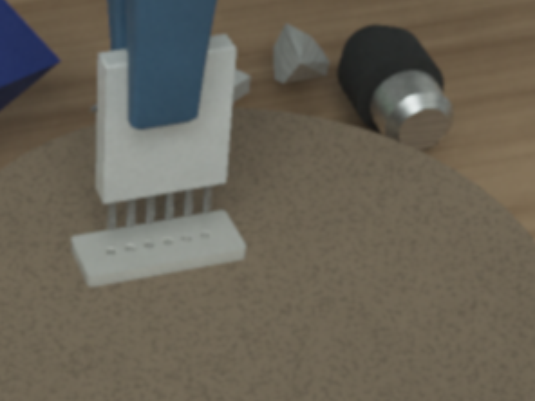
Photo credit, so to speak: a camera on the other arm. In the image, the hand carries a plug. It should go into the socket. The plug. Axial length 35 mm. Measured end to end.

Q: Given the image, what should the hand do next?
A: It's lined up and straight, so guide it straight in.
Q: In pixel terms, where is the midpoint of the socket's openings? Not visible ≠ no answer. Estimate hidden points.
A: (158, 242)
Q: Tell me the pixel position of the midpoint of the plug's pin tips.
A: (159, 219)
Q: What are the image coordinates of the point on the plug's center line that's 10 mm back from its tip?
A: (161, 173)
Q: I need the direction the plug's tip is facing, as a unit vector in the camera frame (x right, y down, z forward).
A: [0.00, 0.81, 0.58]
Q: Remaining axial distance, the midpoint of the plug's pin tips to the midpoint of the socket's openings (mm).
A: 5.1 mm
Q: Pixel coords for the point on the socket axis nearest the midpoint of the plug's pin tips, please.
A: (159, 219)
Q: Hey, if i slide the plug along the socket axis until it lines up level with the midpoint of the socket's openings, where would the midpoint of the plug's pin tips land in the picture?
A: (158, 242)
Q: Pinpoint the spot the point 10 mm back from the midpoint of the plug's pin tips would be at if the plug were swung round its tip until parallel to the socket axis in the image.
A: (161, 173)
